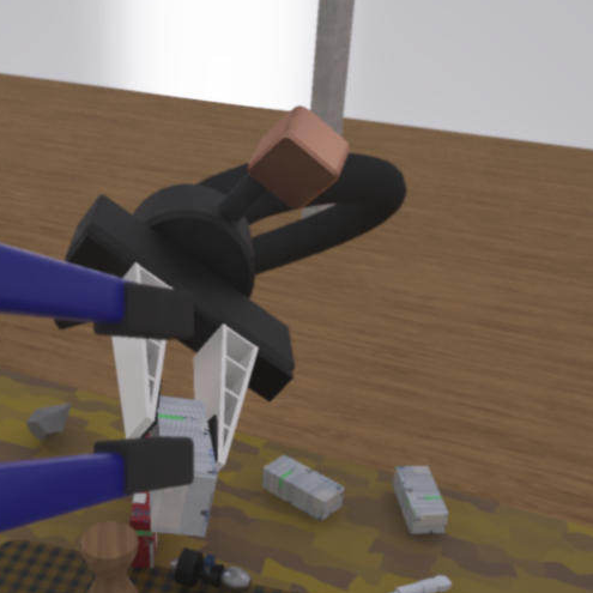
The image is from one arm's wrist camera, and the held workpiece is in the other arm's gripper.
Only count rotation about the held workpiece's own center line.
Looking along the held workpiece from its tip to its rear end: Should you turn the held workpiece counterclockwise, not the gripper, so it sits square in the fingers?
no
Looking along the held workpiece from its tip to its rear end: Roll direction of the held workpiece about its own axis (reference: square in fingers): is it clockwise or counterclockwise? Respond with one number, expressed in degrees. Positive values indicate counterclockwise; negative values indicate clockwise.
+27
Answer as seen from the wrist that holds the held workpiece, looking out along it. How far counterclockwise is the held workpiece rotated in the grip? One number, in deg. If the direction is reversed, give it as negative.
-27
